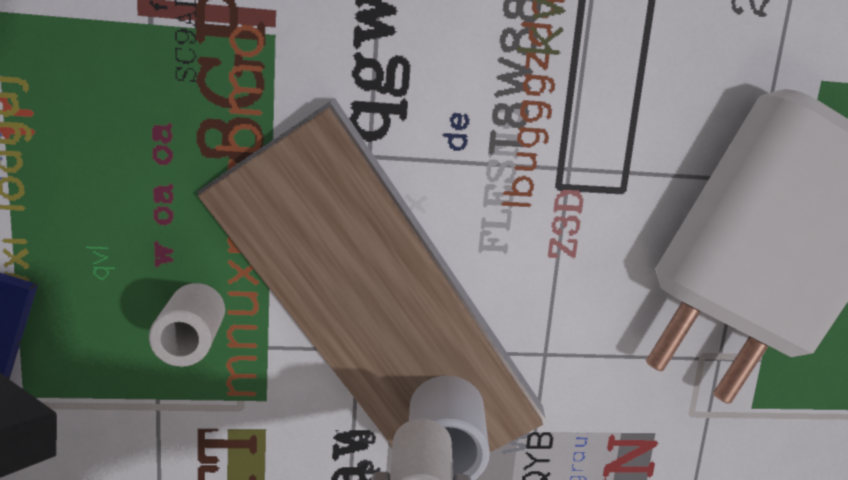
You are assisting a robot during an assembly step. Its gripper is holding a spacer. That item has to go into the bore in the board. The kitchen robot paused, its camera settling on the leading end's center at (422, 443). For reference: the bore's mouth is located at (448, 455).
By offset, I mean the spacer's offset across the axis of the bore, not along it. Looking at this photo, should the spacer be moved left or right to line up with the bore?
It should be moved right.
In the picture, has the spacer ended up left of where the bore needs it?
Yes
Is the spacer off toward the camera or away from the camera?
toward the camera
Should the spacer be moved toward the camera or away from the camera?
away from the camera
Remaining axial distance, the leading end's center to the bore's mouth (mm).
2.2 mm
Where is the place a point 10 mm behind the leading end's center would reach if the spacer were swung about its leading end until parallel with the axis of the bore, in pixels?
(421, 477)
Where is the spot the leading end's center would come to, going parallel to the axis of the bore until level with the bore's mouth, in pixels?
(422, 436)
